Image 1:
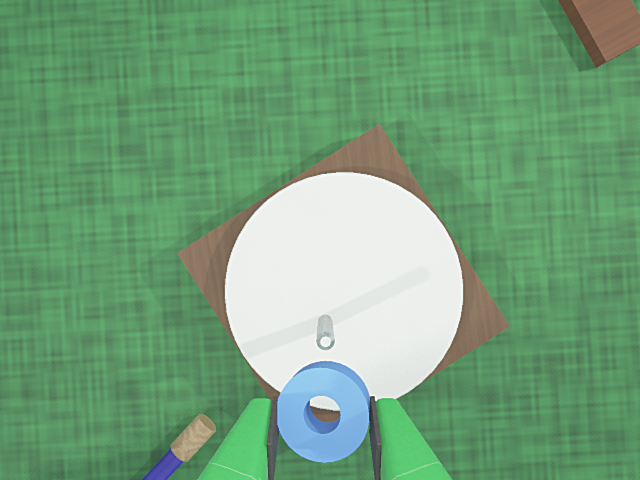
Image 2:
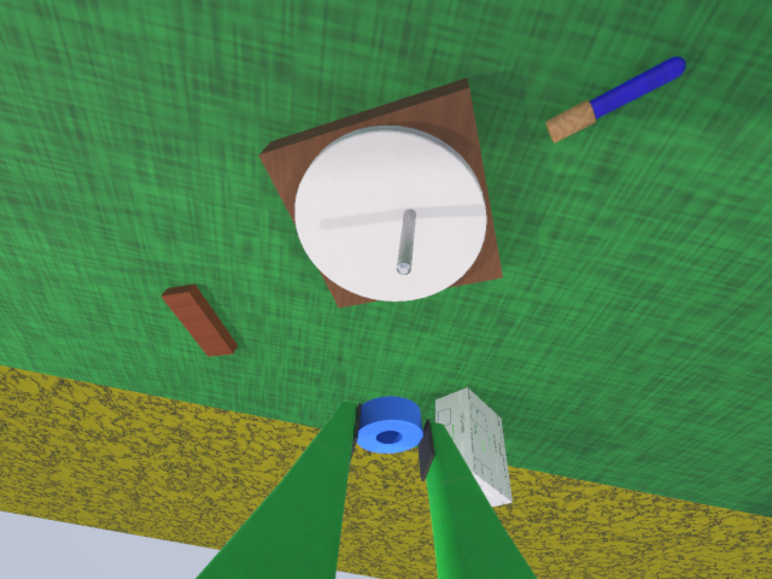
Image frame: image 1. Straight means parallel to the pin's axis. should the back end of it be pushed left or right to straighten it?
right
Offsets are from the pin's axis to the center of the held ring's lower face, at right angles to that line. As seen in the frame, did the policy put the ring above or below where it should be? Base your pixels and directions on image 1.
Below
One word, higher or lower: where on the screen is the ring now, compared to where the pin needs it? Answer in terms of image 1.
lower
